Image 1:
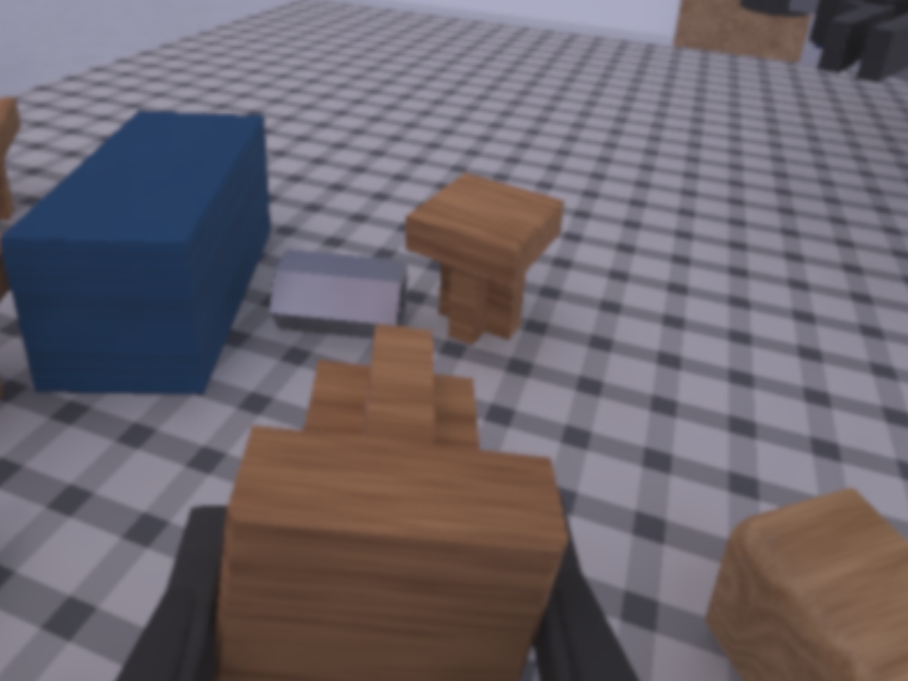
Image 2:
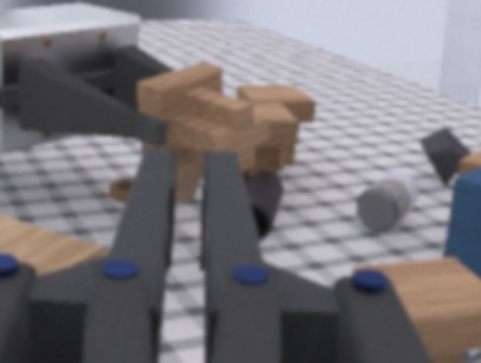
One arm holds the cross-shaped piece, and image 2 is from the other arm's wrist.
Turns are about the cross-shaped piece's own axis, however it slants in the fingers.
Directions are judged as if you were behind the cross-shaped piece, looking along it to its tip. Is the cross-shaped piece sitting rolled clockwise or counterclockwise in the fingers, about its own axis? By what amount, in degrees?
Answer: 8 deg clockwise

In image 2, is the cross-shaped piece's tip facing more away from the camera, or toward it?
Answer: toward

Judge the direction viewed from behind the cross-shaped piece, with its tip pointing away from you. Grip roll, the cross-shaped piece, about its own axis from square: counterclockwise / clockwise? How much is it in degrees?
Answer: 8 deg clockwise

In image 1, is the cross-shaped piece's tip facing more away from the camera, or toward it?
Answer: away

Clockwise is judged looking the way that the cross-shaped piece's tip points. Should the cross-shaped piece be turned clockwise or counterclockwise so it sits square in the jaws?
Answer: counterclockwise
